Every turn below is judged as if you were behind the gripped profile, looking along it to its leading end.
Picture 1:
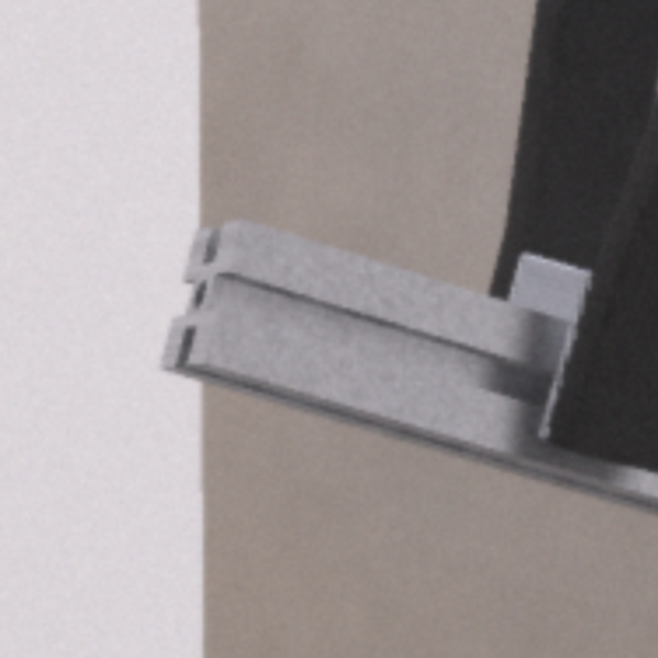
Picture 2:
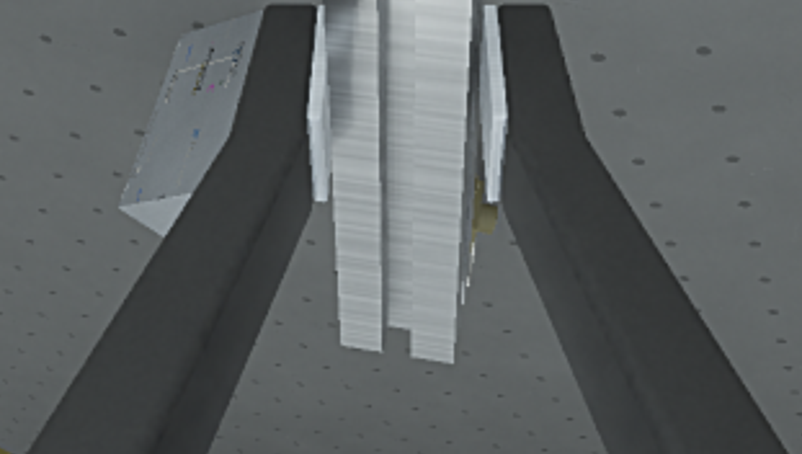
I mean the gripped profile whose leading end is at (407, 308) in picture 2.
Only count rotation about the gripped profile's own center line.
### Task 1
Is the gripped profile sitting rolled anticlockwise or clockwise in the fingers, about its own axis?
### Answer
Clockwise
